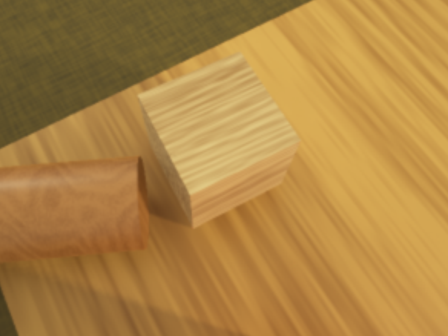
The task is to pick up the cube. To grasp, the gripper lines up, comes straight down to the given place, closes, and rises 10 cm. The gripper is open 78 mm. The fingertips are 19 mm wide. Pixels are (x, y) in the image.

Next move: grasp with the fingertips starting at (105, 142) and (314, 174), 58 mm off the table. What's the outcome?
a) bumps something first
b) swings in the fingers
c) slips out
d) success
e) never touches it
e
